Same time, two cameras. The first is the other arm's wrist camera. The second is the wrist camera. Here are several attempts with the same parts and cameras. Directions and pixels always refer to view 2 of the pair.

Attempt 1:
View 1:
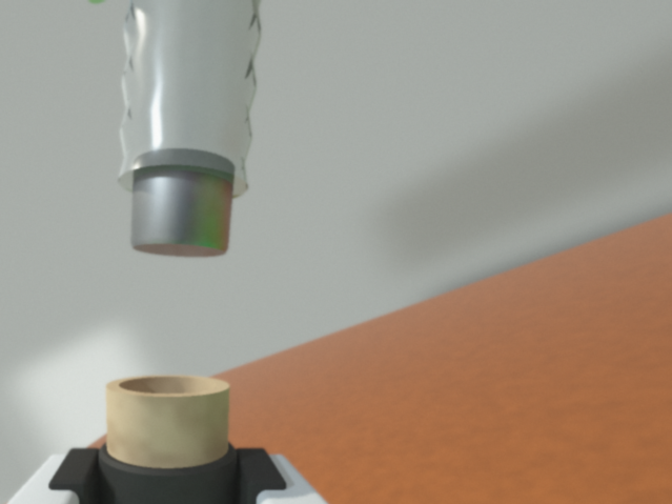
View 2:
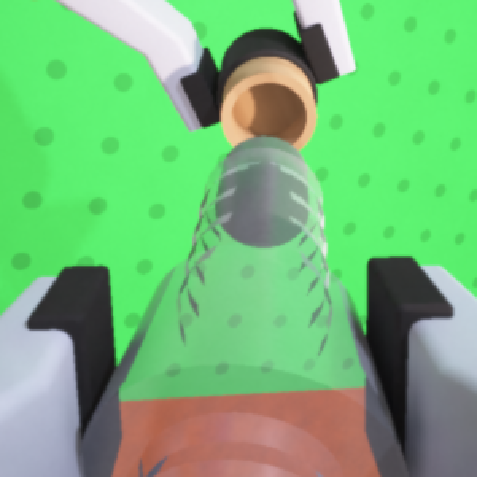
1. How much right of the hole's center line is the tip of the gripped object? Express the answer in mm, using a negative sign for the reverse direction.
-2
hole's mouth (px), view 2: (268, 118)
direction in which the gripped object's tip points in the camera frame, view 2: [0.09, -0.46, 0.88]

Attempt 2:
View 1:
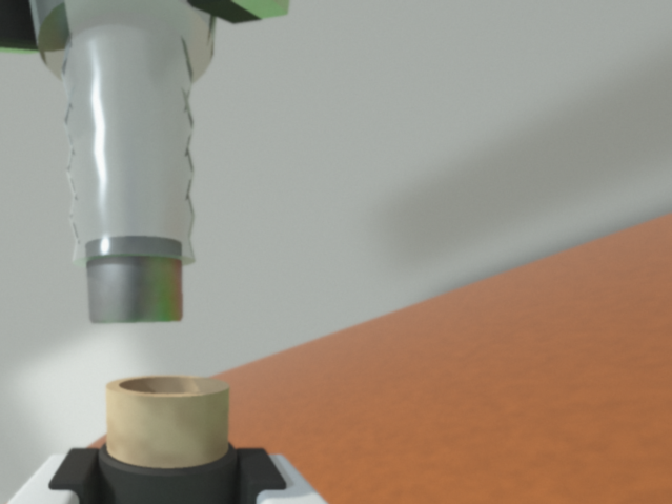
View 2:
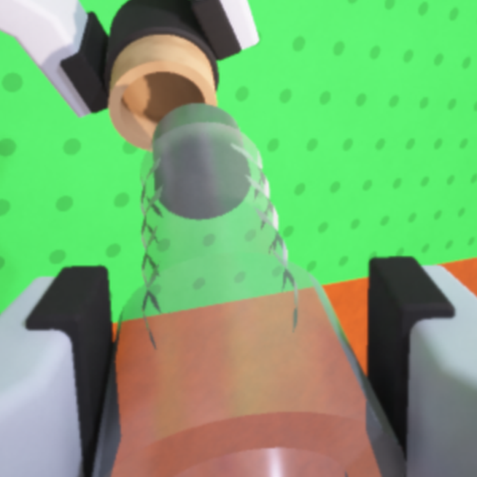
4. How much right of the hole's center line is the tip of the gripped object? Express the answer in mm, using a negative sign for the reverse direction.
6
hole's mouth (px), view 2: (163, 109)
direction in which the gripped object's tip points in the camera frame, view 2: [-0.13, -0.60, 0.79]
